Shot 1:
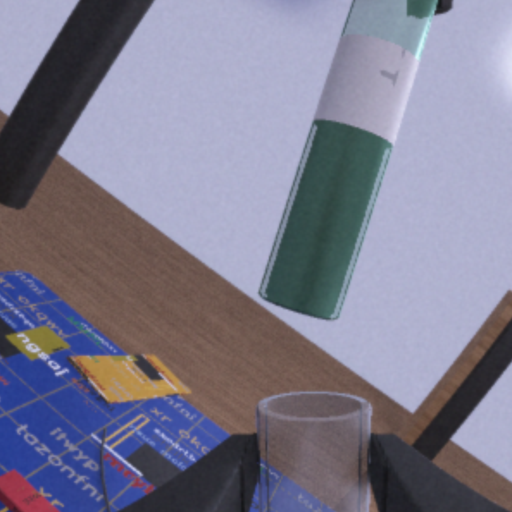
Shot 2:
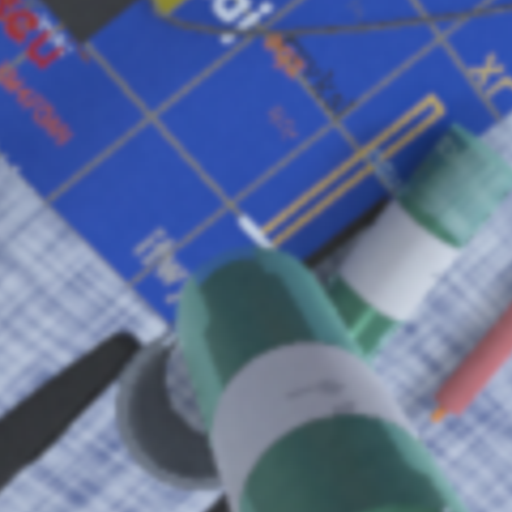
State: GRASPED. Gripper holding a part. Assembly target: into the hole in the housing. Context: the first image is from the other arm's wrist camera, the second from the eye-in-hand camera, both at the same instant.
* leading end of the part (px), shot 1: (297, 308)
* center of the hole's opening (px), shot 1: (313, 404)
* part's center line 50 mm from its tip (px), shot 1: (344, 160)
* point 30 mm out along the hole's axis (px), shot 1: (313, 301)
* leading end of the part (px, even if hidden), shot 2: (250, 316)
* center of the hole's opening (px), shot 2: (196, 410)
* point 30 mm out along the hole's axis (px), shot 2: (175, 433)
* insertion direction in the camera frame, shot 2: [0.01, 0.04, 1.00]
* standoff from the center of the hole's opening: 26 mm
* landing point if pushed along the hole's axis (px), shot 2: (262, 306)
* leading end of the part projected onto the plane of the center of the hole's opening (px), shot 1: (298, 385)

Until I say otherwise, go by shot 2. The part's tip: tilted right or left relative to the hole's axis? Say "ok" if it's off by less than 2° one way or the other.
left

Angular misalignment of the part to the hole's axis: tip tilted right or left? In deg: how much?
left, 13°

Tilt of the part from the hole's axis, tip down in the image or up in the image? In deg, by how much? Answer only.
up, 12°

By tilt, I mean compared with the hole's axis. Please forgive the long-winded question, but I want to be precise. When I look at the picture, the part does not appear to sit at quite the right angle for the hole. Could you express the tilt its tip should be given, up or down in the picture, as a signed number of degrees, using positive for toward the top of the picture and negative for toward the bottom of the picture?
-12°

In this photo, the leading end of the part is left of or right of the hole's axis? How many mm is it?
right, 13 mm

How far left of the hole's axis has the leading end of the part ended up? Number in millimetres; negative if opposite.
-13

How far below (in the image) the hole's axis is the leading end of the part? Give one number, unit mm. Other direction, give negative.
-21

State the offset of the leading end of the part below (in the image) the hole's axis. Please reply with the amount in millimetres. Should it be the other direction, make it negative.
-21

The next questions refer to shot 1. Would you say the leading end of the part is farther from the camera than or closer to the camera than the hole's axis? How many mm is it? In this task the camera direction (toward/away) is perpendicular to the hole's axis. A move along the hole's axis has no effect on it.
farther, 24 mm

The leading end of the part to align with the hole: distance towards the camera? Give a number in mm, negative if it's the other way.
24
